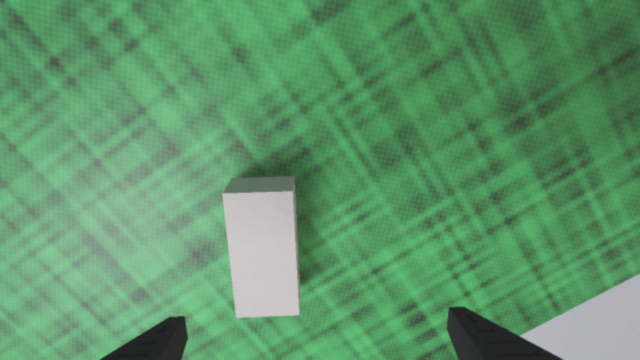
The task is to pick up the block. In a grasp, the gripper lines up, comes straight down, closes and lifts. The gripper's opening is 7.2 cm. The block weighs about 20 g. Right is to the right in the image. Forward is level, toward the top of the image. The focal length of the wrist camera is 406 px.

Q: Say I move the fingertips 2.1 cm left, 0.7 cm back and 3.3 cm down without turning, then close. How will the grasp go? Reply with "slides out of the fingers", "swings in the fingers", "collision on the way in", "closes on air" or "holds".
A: closes on air

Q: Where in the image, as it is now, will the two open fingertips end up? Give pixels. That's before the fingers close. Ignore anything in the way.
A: (155, 283) and (356, 276)

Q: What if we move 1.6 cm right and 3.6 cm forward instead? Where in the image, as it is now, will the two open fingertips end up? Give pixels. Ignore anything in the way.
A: (236, 205) and (525, 196)

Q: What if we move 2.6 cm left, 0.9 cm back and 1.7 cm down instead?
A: (122, 315) and (348, 307)

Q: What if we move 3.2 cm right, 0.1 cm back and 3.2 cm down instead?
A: (303, 268) and (506, 262)

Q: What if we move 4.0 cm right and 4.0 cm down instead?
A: (326, 253) and (519, 247)

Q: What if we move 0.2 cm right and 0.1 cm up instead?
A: (191, 330) and (455, 321)
